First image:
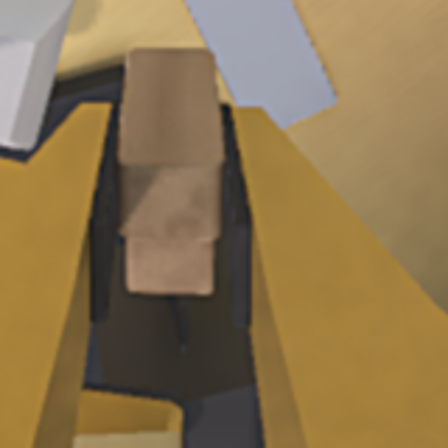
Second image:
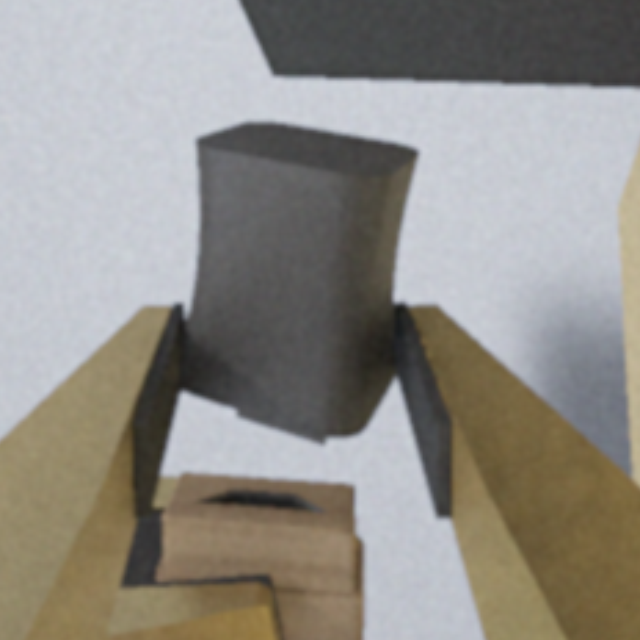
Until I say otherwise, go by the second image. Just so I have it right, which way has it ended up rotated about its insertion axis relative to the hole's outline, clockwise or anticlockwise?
Clockwise

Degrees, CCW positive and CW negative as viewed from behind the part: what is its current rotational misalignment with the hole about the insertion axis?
-15°

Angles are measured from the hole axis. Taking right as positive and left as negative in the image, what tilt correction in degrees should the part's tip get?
7°

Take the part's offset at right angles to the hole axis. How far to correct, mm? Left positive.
4 mm

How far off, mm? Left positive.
-4 mm
